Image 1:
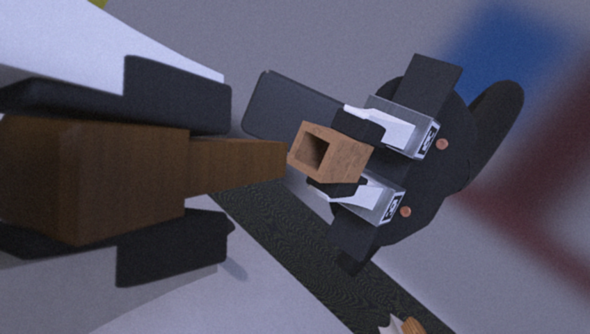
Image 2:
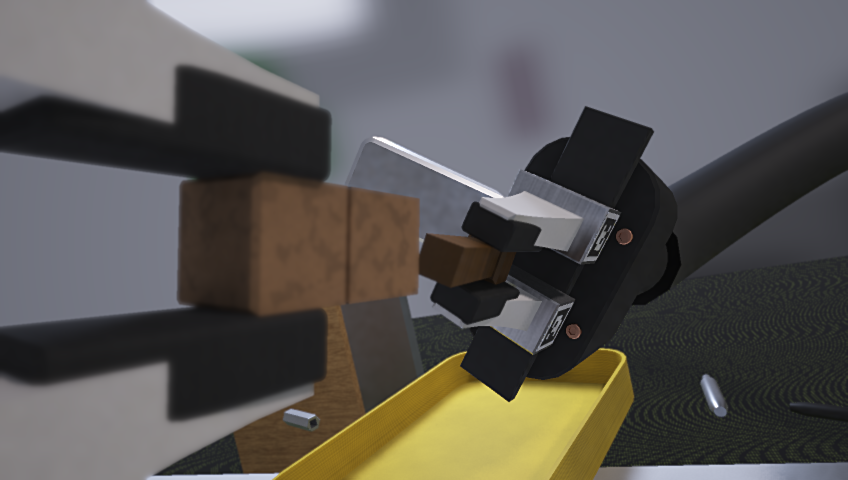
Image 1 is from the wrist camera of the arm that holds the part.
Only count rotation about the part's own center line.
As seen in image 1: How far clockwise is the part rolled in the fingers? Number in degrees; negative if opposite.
+7
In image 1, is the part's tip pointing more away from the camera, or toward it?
away
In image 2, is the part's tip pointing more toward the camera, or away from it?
toward
